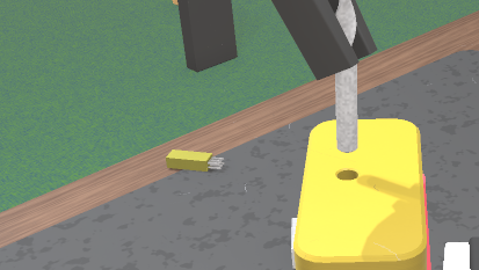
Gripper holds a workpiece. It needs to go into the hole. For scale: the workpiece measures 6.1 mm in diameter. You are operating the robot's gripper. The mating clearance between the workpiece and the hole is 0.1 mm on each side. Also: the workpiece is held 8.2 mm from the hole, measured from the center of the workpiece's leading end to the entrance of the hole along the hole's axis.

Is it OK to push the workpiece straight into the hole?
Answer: Yes. It's lined up and straight, so slide it straight in.
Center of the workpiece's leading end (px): (347, 148)
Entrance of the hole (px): (347, 174)
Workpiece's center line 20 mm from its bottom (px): (346, 86)
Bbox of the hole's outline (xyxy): [336, 168, 358, 179]
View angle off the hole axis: 59.7°
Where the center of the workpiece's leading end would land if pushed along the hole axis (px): (348, 173)
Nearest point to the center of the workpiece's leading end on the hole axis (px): (346, 149)
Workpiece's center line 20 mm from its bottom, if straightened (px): (344, 86)
